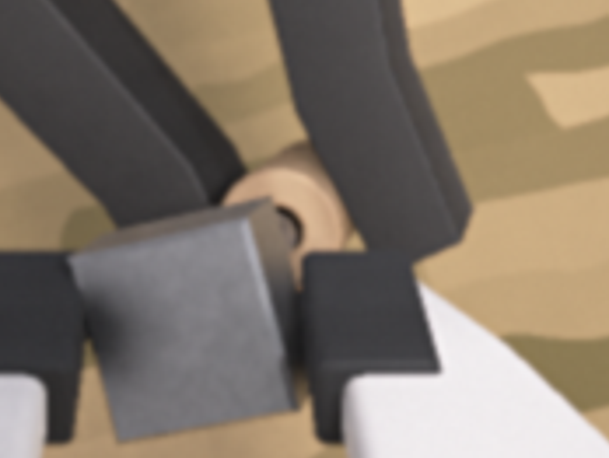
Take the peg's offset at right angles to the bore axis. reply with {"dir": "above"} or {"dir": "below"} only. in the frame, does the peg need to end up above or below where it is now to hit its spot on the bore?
{"dir": "below"}

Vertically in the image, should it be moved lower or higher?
Lower
